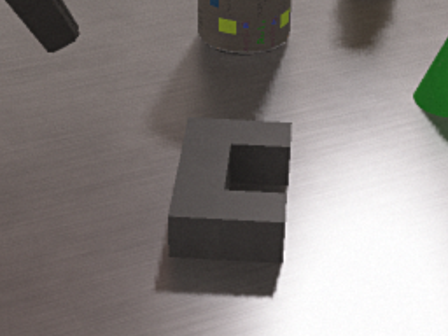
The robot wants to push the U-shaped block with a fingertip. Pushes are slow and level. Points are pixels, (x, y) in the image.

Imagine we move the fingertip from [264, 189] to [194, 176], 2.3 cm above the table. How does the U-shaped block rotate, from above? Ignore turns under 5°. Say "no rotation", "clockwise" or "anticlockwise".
clockwise
